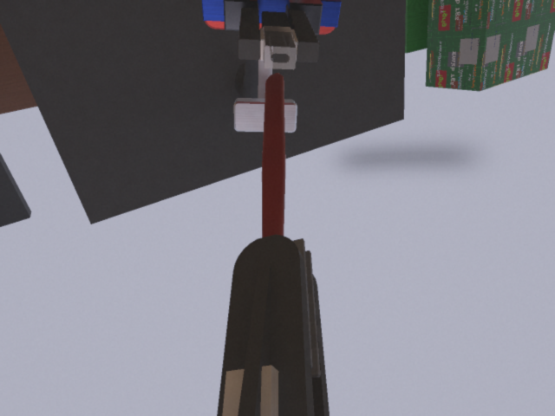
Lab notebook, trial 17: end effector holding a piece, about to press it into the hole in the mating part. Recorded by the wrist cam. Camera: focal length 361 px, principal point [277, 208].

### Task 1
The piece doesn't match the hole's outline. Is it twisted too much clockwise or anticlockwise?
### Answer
anticlockwise
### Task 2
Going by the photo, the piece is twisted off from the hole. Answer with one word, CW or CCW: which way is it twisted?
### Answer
CCW
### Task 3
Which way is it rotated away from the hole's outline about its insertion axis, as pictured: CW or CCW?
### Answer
CCW
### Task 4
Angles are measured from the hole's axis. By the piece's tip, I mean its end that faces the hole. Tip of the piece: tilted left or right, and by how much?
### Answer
Right by 4°
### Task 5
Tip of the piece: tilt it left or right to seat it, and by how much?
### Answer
Left by 4°
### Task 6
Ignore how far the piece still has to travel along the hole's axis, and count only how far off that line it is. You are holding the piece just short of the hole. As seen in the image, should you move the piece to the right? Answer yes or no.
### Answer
Yes
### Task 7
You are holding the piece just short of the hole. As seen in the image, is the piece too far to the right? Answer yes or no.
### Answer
No
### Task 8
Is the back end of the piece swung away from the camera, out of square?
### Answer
Yes
